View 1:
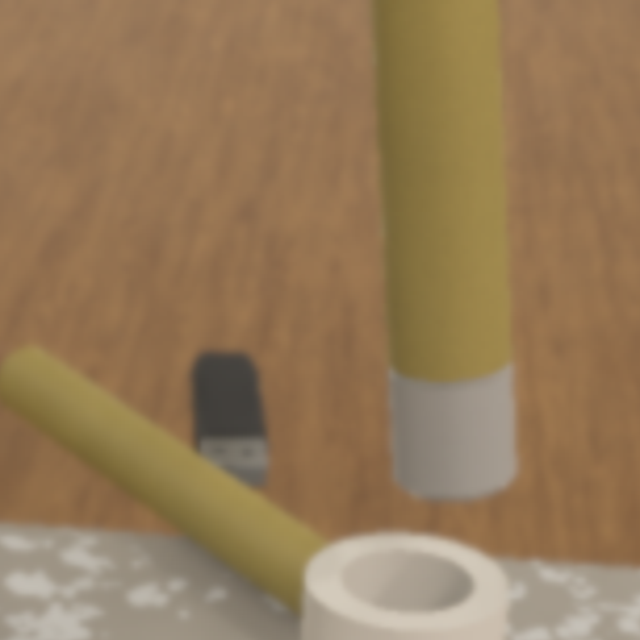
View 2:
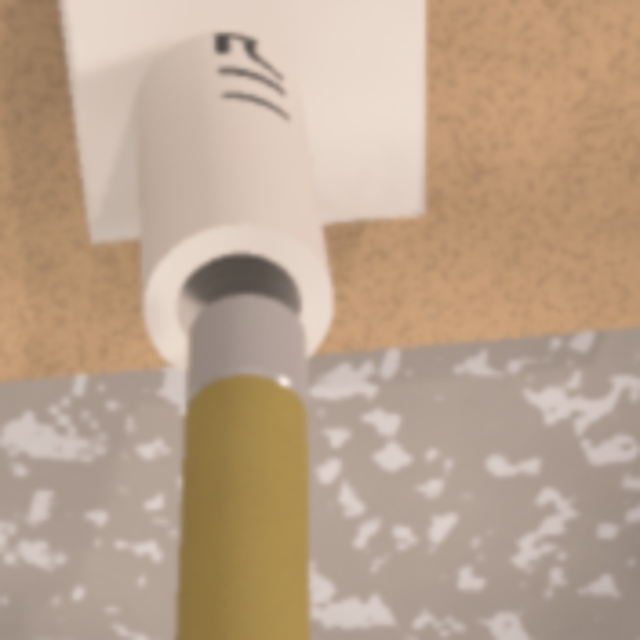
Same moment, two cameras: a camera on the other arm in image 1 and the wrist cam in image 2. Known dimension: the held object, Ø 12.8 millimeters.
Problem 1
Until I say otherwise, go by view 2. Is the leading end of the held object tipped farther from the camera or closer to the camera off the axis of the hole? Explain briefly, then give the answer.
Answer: If it were straight, the held object would be seen about 34° from end-on
It's seen about 41° from end-on
Its back end leans 41 - 34 = 7° farther from the camera, so its leading end points closer to the camera
Answer: closer
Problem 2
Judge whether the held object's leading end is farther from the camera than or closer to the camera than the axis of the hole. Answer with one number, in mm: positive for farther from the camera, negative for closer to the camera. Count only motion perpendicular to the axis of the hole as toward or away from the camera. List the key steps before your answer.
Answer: View 2: leading end at [247, 335], hole at [238, 307]
View 1: leading end at [455, 481], hole at [407, 580]
Let g be the gap along the axis, d the offset away from view 2's camera, and s the offset to the right in view 2
s ≈ 0.6 mm
In view 2 it looks 3.0 mm out along the axis: 0.55 g + 0.83 d = 3.0
In view 1 it looks 10.5 mm out along the axis: 0.89 g - 0.14 d - 0.44 s = 10.5
Solving: g = 11.5 mm, d = -4.0 mm
Answer: -4.0
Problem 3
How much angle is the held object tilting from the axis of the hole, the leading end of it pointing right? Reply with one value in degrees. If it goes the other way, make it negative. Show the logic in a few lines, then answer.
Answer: Leading end at [247, 335]
30 mm back along its center line: [244, 537]
If it were straight, that would be at [266, 511]
The difference has a component of 24.8 px left
At about 10.2 px/mm, that's 24.8 / 10.2 = 2.4 mm
Its back end leans asin(2.4 / 30) = 5° that way, so its leading end points right
Answer: 5
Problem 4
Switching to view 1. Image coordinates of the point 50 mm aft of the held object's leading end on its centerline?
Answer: [435, 15]
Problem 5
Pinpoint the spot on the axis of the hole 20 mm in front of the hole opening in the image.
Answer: [423, 405]
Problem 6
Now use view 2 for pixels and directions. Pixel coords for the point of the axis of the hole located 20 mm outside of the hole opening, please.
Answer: [250, 413]
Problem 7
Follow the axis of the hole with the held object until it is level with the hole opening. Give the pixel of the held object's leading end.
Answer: [240, 276]
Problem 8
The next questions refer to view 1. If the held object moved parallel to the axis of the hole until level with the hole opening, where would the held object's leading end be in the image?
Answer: [446, 580]
